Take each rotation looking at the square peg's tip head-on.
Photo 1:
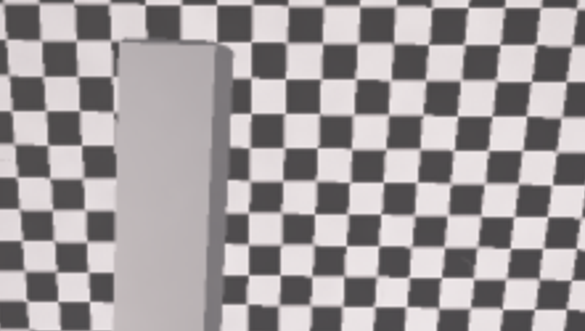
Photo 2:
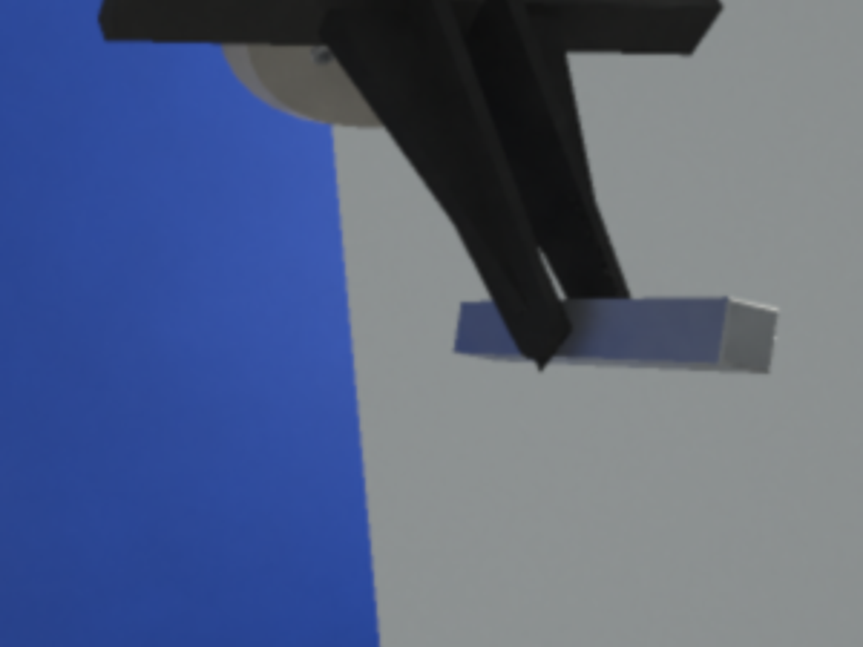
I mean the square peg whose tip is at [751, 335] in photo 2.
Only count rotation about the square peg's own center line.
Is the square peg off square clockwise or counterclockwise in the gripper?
Clockwise
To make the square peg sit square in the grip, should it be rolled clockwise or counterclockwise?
Counterclockwise
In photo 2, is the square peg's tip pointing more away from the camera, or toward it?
Toward
